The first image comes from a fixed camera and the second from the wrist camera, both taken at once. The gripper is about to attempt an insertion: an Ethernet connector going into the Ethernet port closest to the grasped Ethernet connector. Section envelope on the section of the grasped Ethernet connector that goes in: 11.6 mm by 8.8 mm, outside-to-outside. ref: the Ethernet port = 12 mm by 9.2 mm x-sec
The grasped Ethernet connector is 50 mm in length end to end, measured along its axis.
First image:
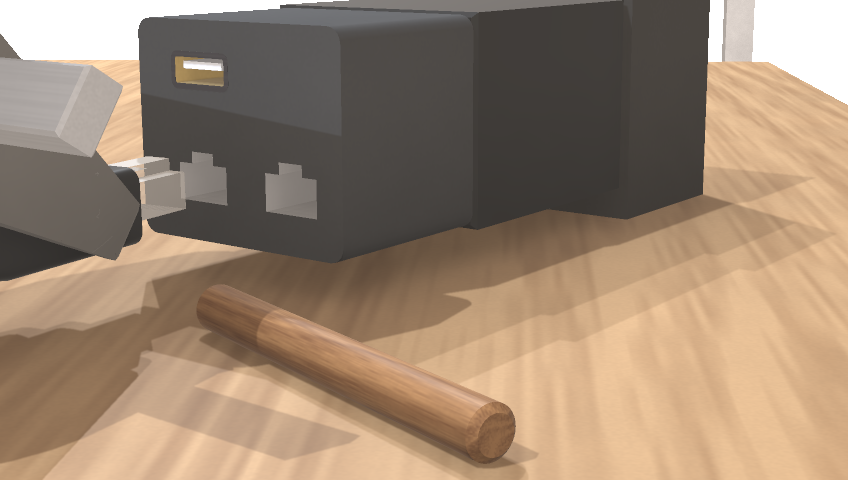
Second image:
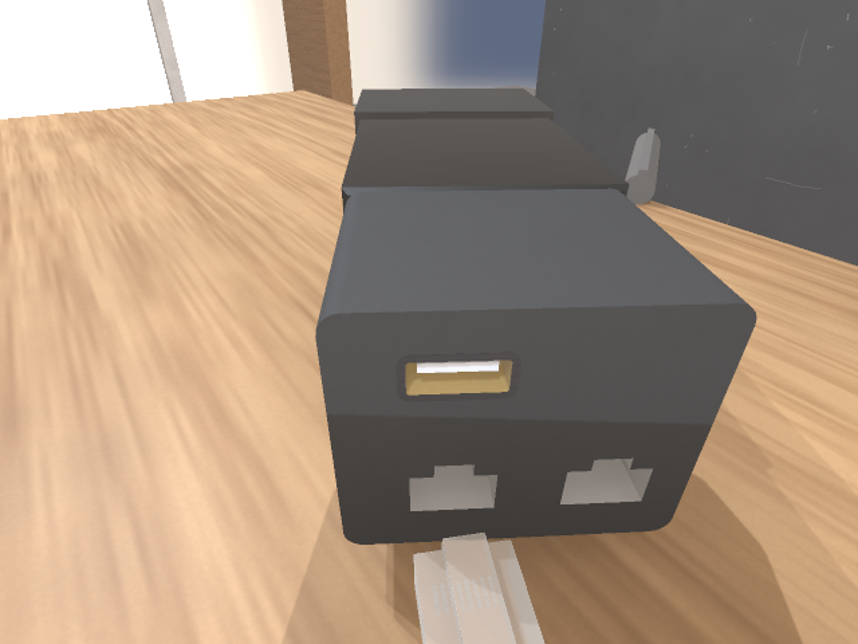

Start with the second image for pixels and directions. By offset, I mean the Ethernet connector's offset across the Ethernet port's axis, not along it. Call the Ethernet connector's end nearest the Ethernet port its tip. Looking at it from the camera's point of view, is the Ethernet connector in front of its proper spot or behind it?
front

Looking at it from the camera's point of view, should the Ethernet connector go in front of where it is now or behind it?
behind

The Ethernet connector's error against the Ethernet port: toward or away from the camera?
Toward

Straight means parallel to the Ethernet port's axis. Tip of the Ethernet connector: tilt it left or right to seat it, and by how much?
Right by 6°

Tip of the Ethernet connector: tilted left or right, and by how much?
Left by 6°
